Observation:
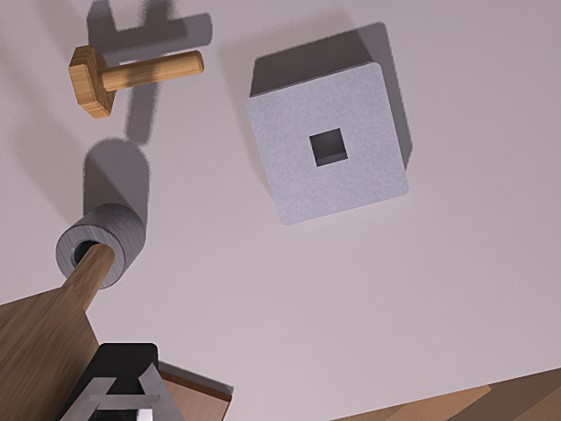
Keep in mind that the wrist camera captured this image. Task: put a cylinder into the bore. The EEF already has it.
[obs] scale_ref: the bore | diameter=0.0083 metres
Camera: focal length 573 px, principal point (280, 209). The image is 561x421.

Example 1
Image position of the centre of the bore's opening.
(90, 257)
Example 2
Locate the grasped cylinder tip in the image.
(101, 256)
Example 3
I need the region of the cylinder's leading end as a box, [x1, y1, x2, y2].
[87, 243, 115, 269]
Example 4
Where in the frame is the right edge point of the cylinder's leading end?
(115, 256)
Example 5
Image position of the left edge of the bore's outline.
(72, 257)
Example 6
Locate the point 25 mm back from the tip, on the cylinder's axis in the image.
(69, 304)
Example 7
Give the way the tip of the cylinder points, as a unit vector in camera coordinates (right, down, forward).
[-0.07, -0.27, 0.96]
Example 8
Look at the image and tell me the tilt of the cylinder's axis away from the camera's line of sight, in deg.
24
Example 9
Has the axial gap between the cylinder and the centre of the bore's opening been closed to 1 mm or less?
no
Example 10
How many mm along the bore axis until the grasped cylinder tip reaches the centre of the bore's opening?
6.5 mm
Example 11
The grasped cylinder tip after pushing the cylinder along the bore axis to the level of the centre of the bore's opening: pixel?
(110, 246)
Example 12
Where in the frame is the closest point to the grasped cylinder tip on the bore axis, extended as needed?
(79, 268)
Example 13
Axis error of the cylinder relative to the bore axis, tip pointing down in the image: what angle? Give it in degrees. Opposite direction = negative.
0
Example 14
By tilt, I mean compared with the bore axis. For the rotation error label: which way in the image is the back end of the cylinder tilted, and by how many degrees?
Right, 6°
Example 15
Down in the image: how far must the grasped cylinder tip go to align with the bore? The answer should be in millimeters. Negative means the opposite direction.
2.9
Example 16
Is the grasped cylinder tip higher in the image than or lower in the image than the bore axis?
higher
